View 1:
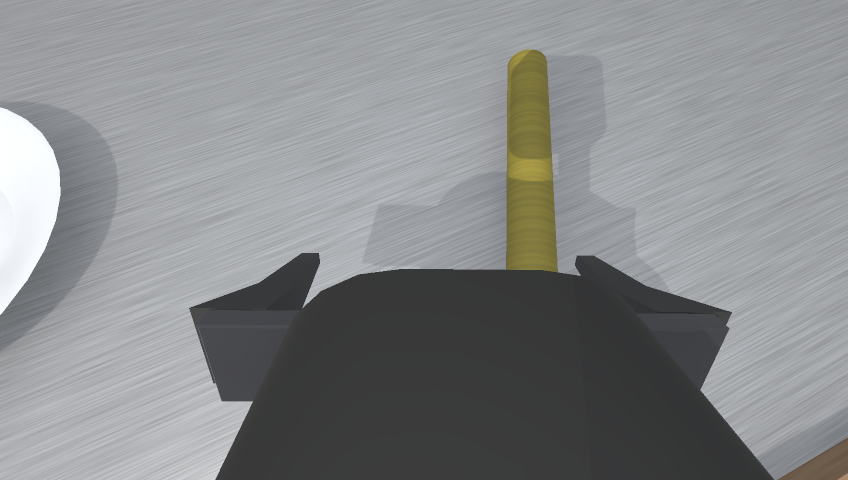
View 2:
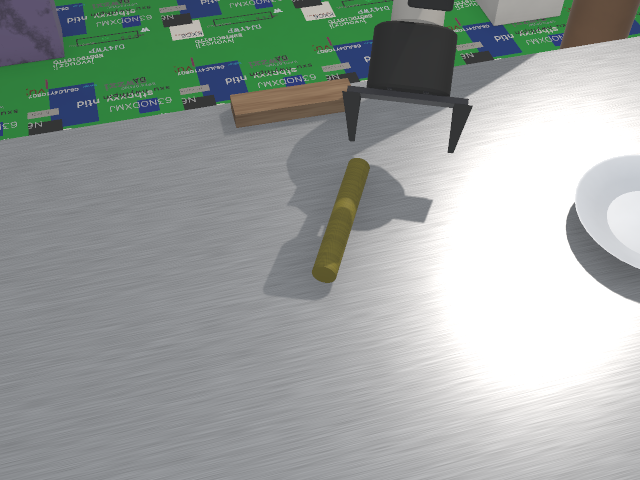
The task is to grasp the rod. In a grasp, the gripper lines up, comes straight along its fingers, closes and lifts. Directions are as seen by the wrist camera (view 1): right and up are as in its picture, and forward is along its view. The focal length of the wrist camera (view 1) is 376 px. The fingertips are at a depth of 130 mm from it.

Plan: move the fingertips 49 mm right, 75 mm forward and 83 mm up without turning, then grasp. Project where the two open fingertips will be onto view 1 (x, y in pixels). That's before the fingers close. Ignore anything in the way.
(448, 99) and (610, 101)

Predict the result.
It's held firmly, and lifts cleanly.

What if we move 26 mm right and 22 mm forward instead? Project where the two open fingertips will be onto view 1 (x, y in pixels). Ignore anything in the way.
(398, 255) and (617, 257)

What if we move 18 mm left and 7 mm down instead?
(267, 277) and (523, 279)
